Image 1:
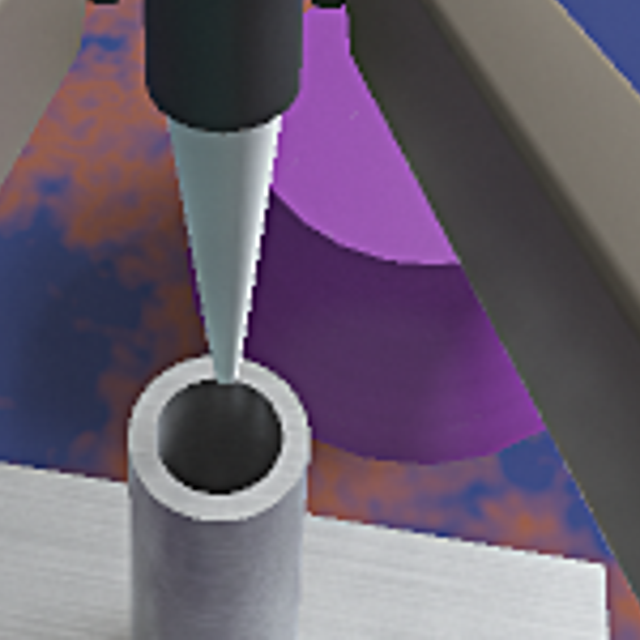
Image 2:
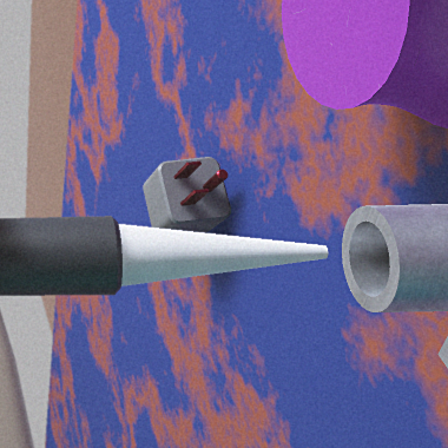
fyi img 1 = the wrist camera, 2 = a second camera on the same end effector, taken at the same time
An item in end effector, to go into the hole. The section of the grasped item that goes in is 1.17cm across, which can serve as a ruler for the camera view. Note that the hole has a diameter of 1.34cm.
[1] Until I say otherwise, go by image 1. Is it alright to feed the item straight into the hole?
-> No. Tilt the item's back end 3° towards the camera, pivoting on its tip. Move the item 1.5 mm towards the camera. Then push it straight in.
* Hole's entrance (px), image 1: [219, 434]
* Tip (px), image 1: [226, 375]
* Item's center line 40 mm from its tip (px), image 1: [223, 59]
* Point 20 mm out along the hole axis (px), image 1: [222, 297]
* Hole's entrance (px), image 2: [368, 258]
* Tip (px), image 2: [325, 252]
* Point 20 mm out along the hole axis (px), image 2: [254, 261]
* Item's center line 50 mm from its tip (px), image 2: [47, 256]
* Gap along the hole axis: 7.0 mm
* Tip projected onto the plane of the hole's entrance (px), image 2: [365, 251]
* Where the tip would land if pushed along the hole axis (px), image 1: [225, 421]
